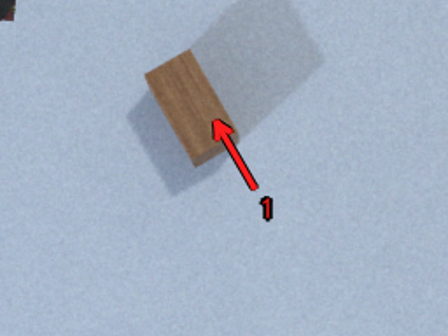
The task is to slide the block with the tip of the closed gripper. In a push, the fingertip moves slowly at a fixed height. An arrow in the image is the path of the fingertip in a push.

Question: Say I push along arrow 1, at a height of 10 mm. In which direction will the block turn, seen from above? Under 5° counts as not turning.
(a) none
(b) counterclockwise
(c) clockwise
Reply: b

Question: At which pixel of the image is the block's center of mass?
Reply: (192, 110)

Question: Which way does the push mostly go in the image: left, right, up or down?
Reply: up

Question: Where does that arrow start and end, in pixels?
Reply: From (254, 187) to (216, 122)
